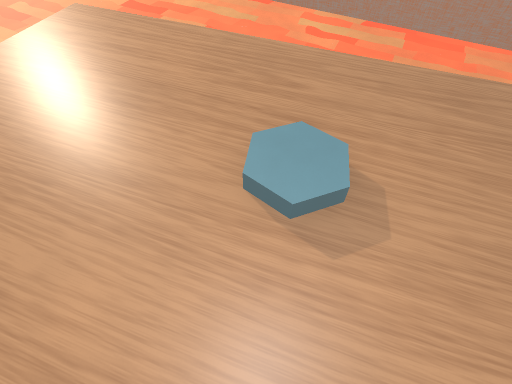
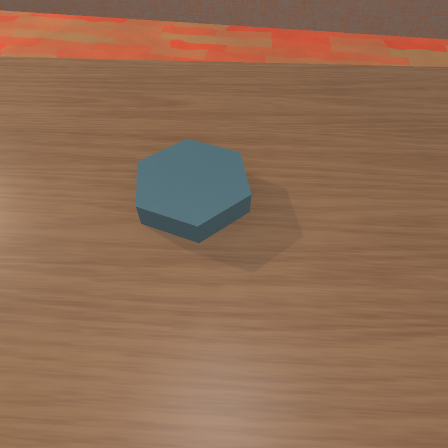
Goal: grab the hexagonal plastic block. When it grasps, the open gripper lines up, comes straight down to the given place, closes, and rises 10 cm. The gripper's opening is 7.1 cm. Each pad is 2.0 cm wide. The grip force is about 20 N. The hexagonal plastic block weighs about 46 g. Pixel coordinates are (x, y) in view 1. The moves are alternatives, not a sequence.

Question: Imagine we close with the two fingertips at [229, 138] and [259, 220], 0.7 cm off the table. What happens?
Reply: It slips out as the fingers close.

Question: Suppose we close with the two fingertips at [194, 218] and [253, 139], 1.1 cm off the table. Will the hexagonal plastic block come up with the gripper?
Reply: No.

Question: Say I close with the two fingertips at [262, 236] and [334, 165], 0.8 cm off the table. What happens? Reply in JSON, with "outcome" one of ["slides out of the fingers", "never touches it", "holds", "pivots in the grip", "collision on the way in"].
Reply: {"outcome": "collision on the way in"}
